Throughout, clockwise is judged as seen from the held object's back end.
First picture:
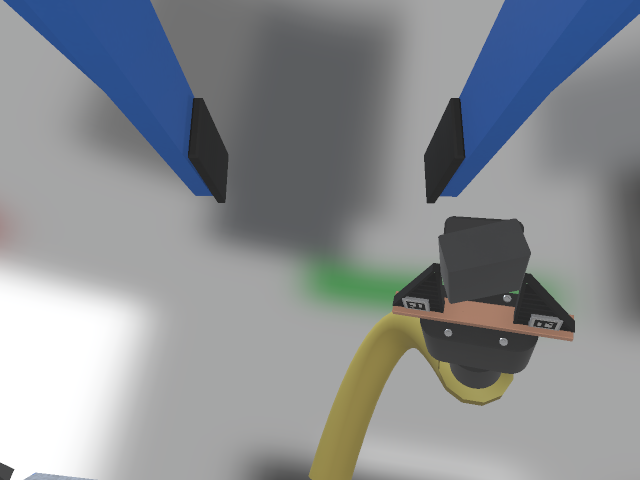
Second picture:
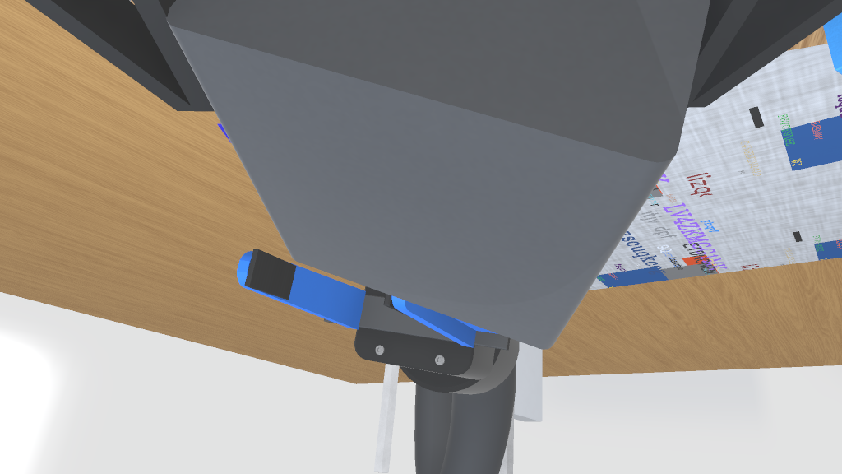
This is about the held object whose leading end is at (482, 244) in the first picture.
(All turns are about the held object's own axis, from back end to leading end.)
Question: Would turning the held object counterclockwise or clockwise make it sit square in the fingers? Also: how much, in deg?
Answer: 22° counterclockwise
